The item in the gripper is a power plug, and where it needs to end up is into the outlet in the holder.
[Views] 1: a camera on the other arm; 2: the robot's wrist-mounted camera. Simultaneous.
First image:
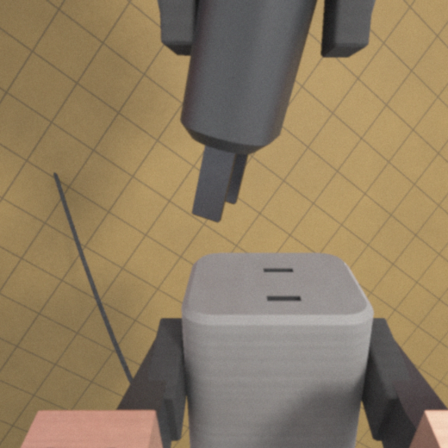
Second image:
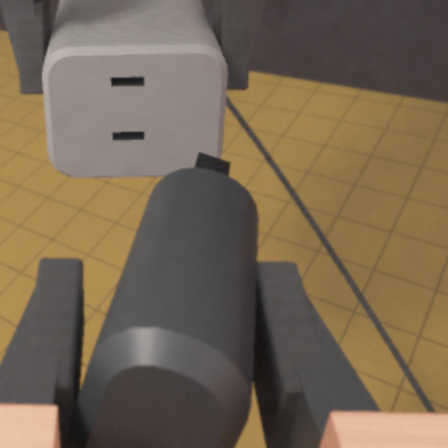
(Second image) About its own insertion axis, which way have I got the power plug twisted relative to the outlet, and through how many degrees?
Clockwise, through 15 degrees.
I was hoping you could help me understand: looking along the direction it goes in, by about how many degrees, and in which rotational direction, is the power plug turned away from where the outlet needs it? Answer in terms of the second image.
15° clockwise
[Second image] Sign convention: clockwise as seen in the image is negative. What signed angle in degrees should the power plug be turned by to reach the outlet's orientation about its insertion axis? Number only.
15
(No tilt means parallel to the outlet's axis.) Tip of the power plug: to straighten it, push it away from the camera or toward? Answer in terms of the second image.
Toward
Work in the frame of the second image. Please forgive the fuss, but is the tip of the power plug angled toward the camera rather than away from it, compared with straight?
No
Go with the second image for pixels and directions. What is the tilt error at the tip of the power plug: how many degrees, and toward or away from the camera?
7° away from the camera
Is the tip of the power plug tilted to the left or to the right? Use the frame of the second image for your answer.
The tip is tilted to the right.
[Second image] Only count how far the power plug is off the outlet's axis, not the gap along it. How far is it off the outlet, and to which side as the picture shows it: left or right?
12.8 mm to the right
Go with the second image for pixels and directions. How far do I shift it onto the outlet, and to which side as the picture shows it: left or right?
12.8 mm to the left
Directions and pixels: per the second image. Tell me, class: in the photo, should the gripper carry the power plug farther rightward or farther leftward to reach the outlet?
It should carry it farther leftward.
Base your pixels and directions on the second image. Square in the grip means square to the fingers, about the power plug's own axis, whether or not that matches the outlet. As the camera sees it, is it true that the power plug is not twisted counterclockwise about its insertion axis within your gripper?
Yes
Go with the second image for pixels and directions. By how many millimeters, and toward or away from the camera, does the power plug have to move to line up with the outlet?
12.3 mm toward the camera.
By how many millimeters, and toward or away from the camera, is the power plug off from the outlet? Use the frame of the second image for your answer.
12.3 mm away from the camera.
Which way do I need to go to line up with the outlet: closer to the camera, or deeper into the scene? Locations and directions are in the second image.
Closer to the camera.
